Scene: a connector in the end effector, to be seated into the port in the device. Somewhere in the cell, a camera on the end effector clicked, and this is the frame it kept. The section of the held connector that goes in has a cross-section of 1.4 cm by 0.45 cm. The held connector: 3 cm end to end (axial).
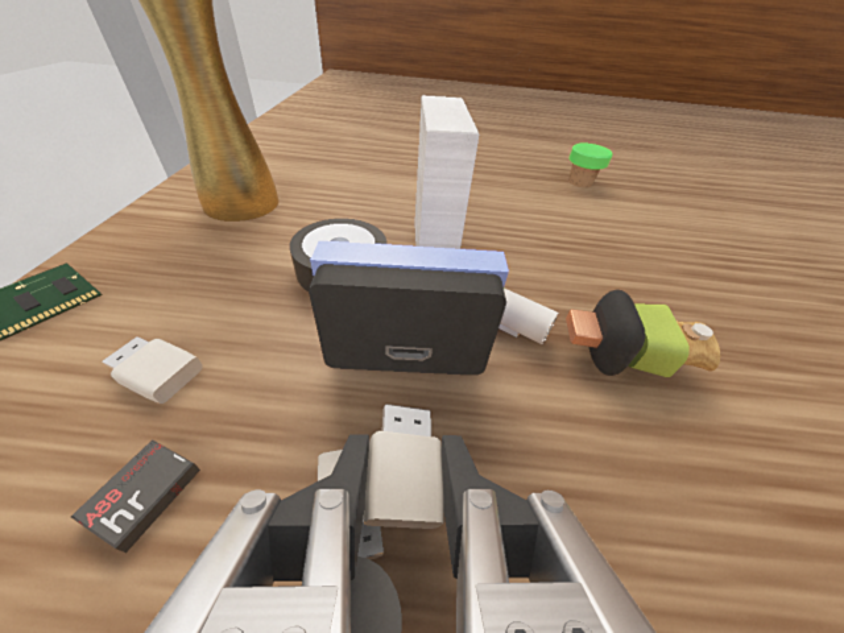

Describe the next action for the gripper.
Tilt the connector's tail end 3.2 degrees closer to the camera, pivoting on its tip. Roll it 15.0 degrees counterclockwise, as seen from its tail end. Move the connector 2.5 mm farther from the camera. Then push it straight in.
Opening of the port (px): (408, 353)
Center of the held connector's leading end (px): (405, 410)
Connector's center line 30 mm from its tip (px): (404, 522)
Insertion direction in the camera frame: [0.01, -0.70, 0.71]
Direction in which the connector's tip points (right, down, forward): [-0.02, -0.74, 0.67]
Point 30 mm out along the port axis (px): (404, 431)
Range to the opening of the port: 12.5 cm
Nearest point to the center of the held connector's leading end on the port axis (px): (405, 414)
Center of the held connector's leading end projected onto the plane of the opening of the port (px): (409, 349)
